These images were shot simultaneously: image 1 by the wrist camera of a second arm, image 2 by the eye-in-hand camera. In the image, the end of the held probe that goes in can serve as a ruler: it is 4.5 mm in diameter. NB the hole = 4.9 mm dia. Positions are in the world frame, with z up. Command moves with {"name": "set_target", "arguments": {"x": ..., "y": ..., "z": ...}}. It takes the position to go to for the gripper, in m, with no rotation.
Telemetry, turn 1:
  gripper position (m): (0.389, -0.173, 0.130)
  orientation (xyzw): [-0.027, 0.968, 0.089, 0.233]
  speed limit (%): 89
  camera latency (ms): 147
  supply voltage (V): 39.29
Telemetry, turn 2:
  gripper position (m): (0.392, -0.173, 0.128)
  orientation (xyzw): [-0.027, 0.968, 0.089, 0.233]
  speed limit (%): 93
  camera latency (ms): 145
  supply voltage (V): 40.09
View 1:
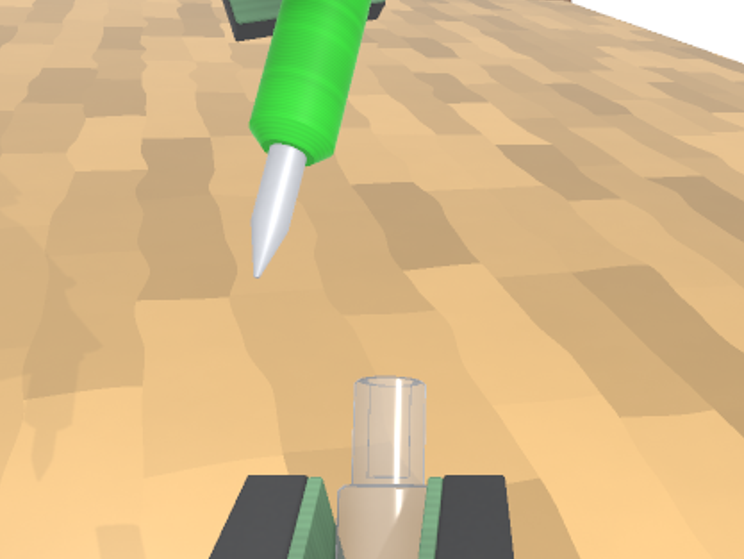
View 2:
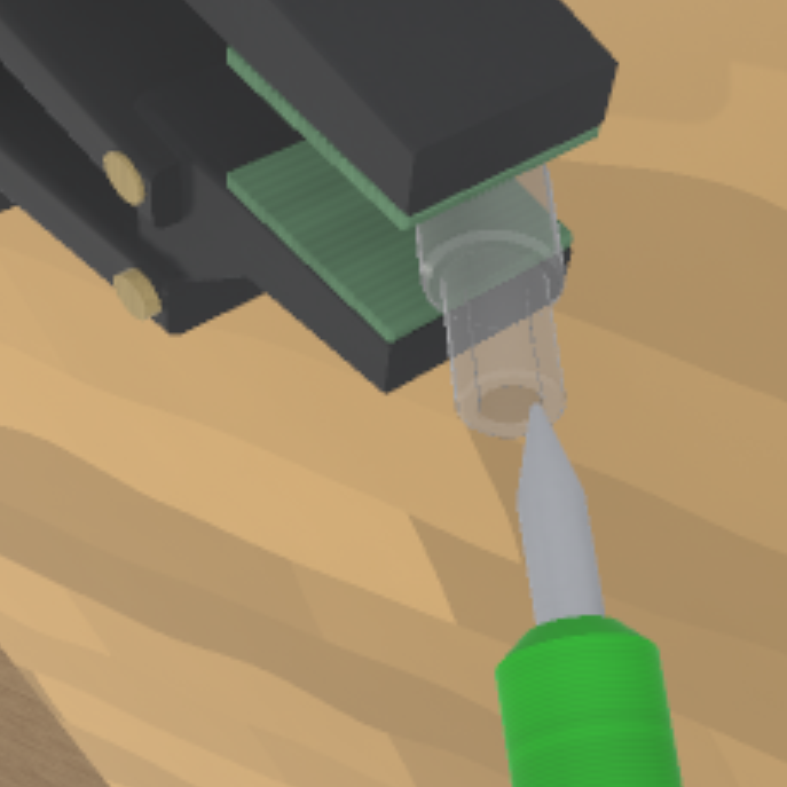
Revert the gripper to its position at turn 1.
{"name": "set_target", "arguments": {"x": 0.389, "y": -0.173, "z": 0.130}}
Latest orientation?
[-0.027, 0.968, 0.089, 0.233]
